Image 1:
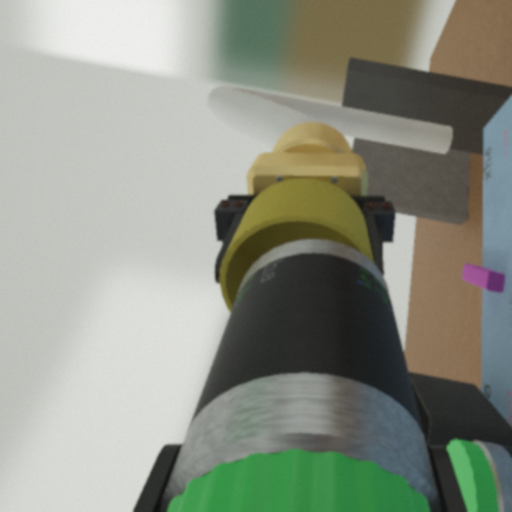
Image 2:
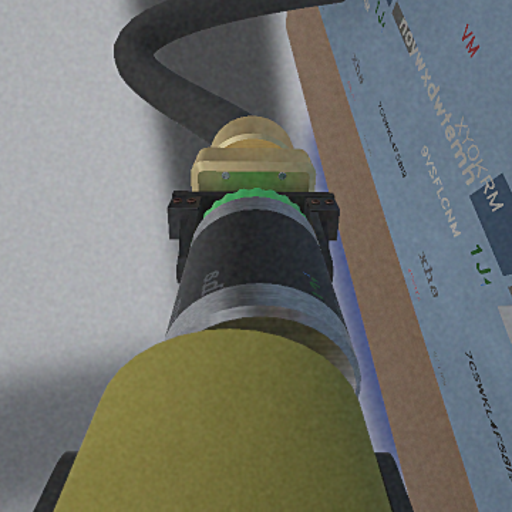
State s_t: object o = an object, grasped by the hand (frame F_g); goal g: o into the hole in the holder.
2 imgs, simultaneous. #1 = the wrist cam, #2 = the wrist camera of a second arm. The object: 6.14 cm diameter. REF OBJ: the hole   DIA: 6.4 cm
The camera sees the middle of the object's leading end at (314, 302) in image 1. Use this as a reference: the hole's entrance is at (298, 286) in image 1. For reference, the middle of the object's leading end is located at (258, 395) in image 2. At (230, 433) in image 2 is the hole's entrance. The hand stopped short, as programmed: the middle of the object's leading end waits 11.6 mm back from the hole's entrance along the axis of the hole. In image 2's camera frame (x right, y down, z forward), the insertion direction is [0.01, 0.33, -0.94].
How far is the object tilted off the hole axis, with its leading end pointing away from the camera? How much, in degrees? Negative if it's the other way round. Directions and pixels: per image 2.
0
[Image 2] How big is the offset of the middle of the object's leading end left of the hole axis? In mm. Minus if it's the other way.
-7
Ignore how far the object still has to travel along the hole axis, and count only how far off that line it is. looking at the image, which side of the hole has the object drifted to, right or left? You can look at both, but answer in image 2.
right
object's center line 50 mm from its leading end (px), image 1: (308, 420)
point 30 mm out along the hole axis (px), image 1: (292, 337)
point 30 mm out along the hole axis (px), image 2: (235, 345)
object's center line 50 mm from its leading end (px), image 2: (255, 287)
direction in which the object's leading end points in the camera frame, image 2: [0.02, 0.34, -0.94]
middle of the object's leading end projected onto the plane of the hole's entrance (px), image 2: (258, 435)
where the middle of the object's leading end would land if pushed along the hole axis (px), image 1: (315, 285)
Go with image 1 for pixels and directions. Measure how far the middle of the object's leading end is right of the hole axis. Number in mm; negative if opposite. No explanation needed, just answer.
7
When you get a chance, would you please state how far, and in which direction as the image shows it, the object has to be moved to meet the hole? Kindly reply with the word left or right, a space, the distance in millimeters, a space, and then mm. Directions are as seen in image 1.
left 7 mm
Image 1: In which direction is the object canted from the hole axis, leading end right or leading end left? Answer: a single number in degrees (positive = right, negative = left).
0
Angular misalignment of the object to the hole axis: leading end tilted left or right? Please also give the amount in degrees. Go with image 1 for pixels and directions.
0°
